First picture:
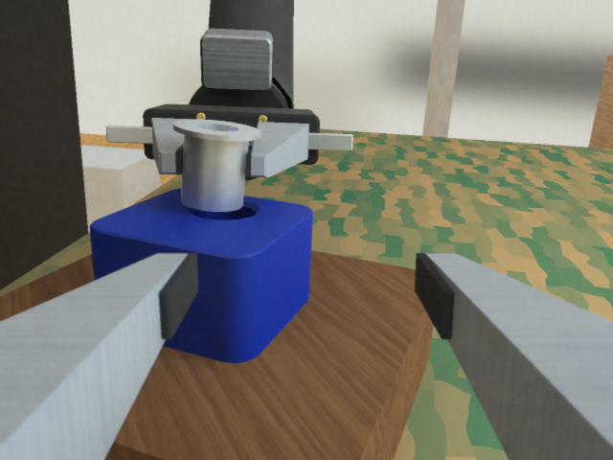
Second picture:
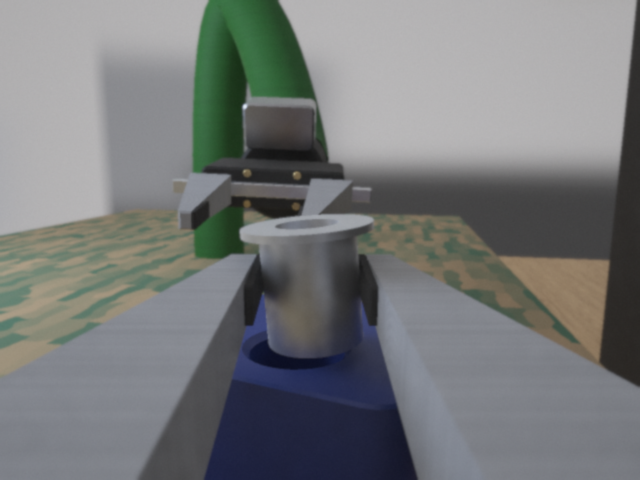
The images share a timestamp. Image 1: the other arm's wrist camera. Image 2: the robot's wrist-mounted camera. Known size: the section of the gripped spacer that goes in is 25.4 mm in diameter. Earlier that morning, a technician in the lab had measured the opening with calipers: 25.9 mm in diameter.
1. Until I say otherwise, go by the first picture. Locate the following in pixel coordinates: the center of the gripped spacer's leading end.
[212, 202]
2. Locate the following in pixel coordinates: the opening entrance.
[224, 208]
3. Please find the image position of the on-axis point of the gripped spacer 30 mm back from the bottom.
[217, 129]
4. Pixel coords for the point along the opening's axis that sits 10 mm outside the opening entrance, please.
[224, 185]
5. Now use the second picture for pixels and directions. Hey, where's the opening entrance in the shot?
[297, 345]
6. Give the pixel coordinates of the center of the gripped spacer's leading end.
[316, 337]
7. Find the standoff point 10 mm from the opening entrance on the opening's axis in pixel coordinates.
[296, 310]
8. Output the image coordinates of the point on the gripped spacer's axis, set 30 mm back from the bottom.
[307, 227]
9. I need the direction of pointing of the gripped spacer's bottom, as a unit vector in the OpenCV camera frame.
[0.08, 0.98, 0.16]
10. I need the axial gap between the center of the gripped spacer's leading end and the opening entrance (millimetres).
2 mm
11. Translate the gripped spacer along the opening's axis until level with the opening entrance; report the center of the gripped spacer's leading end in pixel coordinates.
[315, 346]
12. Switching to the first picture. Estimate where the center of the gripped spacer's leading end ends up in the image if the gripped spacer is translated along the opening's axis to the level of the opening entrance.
[212, 207]
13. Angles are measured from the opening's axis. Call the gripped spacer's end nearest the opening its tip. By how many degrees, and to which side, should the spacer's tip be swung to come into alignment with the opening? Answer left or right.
5 degrees, right
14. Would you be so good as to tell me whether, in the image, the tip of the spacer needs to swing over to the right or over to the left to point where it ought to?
It needs to swing 5° over to the right.
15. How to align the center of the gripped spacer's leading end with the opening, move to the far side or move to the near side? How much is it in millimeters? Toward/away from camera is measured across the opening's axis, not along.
Near side, 1 mm
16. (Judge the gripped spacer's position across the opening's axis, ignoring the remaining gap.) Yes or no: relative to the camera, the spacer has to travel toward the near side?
Yes
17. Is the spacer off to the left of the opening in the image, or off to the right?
It's off to the left.
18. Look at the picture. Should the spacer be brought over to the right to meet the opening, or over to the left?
right
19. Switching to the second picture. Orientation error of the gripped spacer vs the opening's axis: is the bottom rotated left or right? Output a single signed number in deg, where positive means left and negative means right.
-5
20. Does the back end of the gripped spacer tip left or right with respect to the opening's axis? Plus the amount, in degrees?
Left, 5°
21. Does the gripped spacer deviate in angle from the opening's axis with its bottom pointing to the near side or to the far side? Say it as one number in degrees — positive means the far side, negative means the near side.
0
